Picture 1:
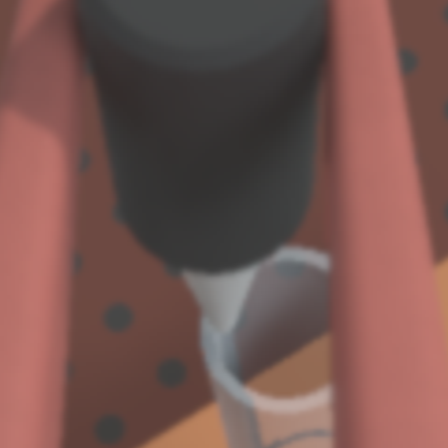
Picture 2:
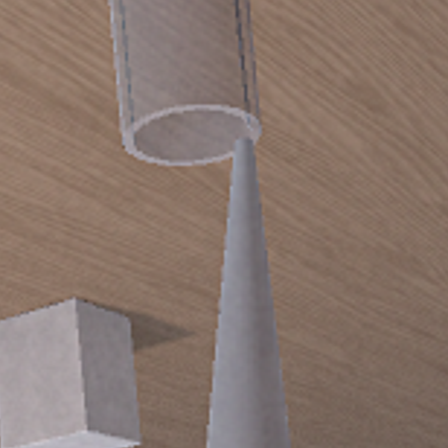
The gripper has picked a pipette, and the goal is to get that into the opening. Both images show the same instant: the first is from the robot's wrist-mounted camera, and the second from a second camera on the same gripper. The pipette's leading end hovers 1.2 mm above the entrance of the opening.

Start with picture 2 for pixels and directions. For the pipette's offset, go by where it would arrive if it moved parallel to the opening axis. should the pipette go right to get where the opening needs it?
no
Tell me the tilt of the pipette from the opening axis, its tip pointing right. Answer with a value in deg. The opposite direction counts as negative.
+4
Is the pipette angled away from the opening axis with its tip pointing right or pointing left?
right
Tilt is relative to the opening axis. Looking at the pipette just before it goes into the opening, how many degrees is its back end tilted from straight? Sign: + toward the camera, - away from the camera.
+9°
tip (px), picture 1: [222, 321]
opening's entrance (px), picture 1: [286, 328]
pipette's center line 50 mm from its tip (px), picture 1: [213, 165]
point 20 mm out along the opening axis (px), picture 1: [270, 238]
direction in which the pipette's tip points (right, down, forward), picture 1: [0.00, 0.47, 0.88]
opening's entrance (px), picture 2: [192, 136]
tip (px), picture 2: [244, 143]
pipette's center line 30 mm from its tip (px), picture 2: [247, 387]
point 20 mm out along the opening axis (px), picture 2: [208, 307]
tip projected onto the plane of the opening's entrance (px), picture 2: [243, 133]
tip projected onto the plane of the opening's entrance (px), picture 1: [224, 326]
